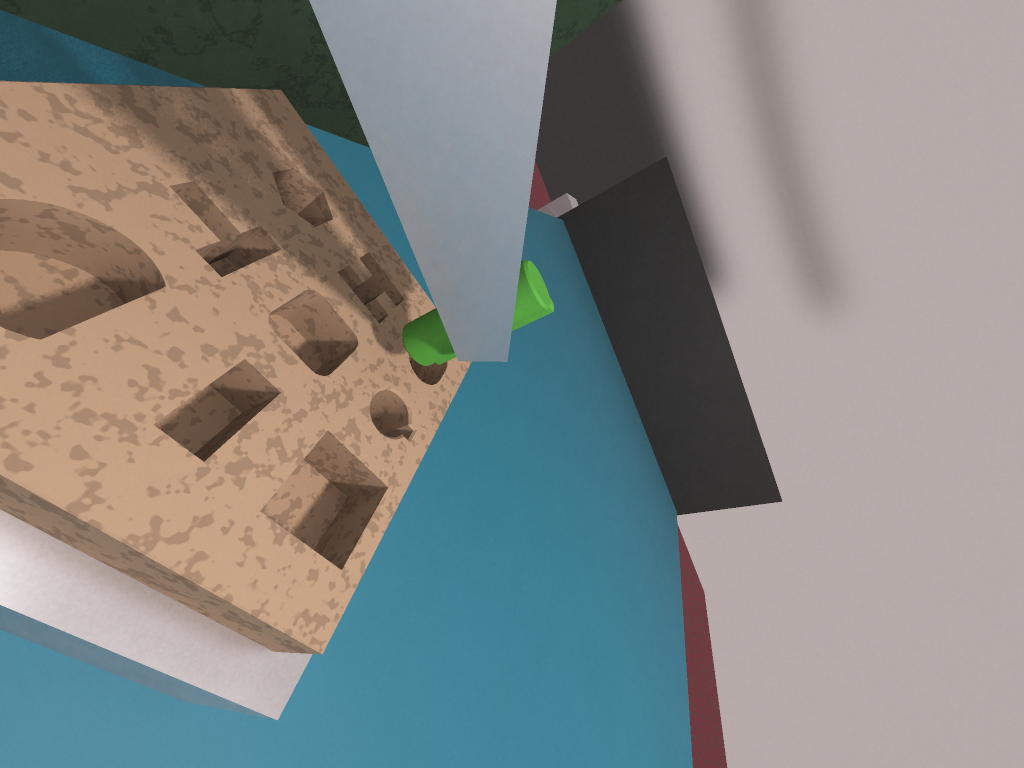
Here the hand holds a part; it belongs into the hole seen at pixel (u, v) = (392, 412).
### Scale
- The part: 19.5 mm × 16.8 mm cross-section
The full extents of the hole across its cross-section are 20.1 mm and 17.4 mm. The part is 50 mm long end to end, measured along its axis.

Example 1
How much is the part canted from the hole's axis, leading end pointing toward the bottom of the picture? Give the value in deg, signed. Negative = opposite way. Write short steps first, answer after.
Leading end at (417, 345)
50 mm back along its center line: (538, 283)
If it were straight, that would be at (537, 288)
The difference has a component of 4.5 px toward the top of the picture
At about 3.31 px/mm, that's 4.5 / 3.31 = 1.4 mm
Its rear end leans asin(1.4 / 50) = 2° that way, so its leading end points toward the bottom of the picture
Answer: 2
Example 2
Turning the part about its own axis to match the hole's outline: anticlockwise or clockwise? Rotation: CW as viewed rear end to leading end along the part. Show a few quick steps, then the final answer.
Across its leading end, its midline runs from (399, 330) to (433, 358)
Matched to the hole, that would run from (402, 325) to (432, 363)
So it's rolled about 20° anticlockwise
Answer: Clockwise
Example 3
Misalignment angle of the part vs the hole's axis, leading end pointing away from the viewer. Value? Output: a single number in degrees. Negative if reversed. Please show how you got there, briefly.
If it were straight, the part would be seen about 52° from end-on
It's seen about 57° from end-on
Its rear end leans 57 - 52 = 5° away from the viewer, so its leading end points toward the viewer
Answer: -5
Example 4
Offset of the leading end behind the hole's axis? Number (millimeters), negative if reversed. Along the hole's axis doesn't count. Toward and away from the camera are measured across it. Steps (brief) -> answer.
Leading end at (417, 345), hole at (392, 412)
Gap along the axis ≈ 12.5 mm
Pushed straight in, it lands at (393, 356)
Its miss has a component of 25.4 px away from the viewer
Scale that way ≈ 1.95 px/mm
Offset = 25.4 / 1.95 = 13.0 mm
Answer: 13.0
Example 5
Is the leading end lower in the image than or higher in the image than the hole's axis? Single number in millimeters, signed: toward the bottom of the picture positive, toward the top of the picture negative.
-18.6
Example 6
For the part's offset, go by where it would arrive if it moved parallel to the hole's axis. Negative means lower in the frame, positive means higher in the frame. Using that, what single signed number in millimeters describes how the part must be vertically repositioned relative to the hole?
-18.6 mm
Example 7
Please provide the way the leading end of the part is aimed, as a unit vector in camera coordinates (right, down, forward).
[-0.86, 0.34, 0.39]
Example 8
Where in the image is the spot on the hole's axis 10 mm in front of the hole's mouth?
(412, 405)
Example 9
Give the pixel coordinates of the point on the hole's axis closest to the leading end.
(417, 403)
